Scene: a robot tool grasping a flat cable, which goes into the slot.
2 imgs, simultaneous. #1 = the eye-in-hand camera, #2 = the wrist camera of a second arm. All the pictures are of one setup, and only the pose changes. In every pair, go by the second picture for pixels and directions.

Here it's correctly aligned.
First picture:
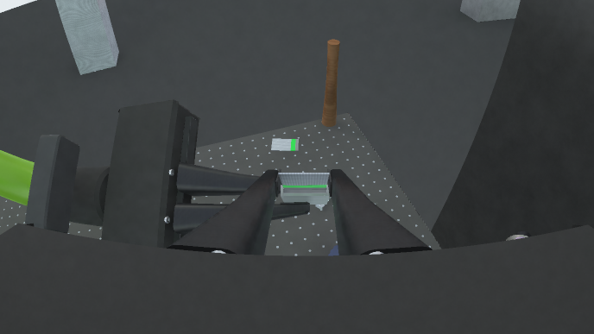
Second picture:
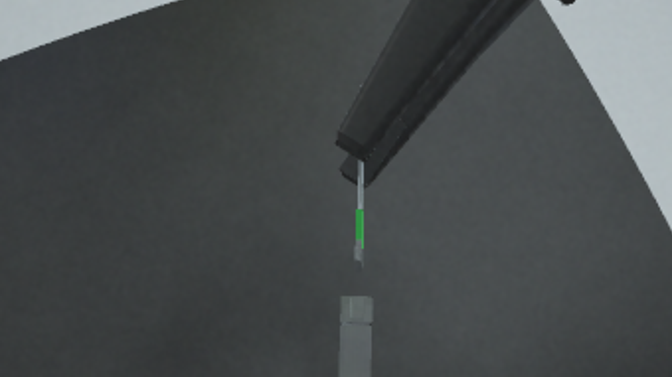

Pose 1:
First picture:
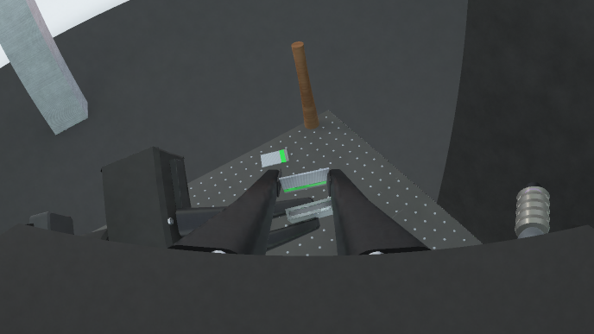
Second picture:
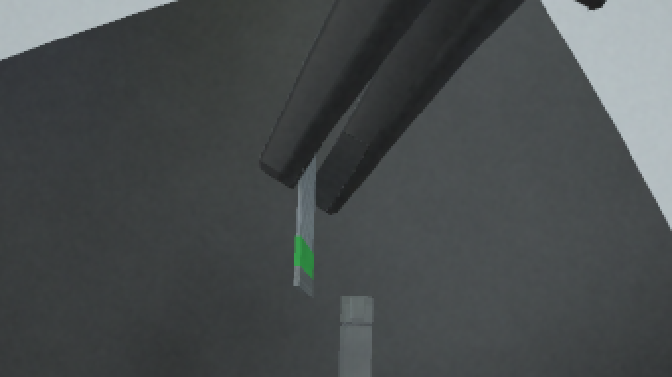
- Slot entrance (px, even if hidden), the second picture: (357, 300)
